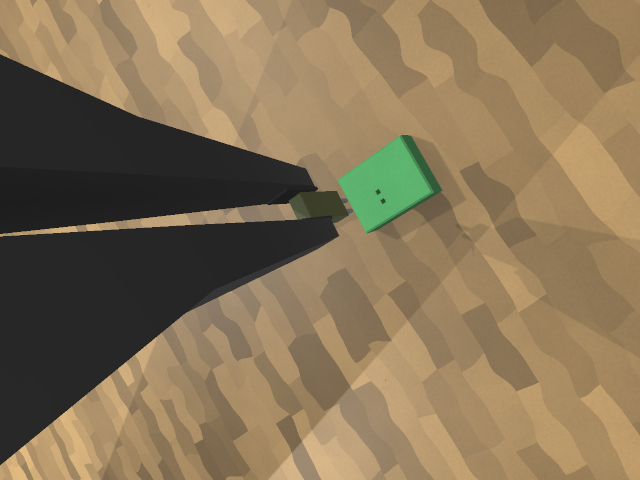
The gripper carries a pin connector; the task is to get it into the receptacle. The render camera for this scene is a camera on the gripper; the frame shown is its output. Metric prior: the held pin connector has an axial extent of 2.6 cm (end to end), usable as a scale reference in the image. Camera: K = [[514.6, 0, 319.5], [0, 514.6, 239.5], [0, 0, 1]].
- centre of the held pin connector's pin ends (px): (348, 205)
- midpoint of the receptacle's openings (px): (380, 196)
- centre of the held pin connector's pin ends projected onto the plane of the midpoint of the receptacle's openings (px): (375, 200)
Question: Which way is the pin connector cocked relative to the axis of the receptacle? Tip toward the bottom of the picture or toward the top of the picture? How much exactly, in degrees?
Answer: down, 3 degrees
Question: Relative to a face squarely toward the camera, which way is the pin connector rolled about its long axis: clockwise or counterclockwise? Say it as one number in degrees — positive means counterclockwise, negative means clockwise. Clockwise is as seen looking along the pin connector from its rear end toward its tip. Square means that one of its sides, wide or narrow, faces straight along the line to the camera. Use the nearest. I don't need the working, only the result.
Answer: 25
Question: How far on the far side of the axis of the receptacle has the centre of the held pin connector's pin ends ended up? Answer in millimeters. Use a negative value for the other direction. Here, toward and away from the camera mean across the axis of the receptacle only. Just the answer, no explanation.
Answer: 2.1
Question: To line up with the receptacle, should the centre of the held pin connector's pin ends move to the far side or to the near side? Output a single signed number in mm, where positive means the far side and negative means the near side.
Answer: -2.1
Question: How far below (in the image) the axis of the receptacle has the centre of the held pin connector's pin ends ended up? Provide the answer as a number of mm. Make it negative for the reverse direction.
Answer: 0.9
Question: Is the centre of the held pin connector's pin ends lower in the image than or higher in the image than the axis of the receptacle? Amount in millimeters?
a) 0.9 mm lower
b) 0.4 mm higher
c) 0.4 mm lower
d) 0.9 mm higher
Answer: a
